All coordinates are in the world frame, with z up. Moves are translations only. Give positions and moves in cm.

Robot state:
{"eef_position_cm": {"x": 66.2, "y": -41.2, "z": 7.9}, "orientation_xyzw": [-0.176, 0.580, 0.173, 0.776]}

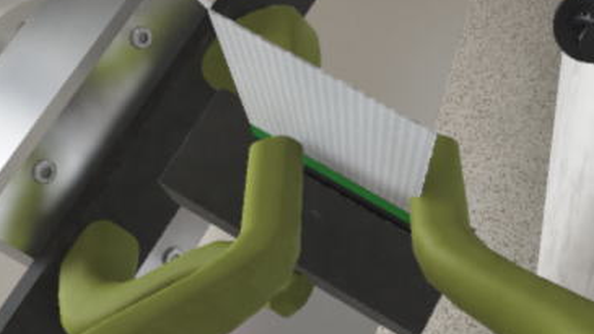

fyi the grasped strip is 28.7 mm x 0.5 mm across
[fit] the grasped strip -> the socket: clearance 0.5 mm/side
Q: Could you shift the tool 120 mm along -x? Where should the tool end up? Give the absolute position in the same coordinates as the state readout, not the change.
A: {"x": 54.2, "y": -41.2, "z": 7.9}
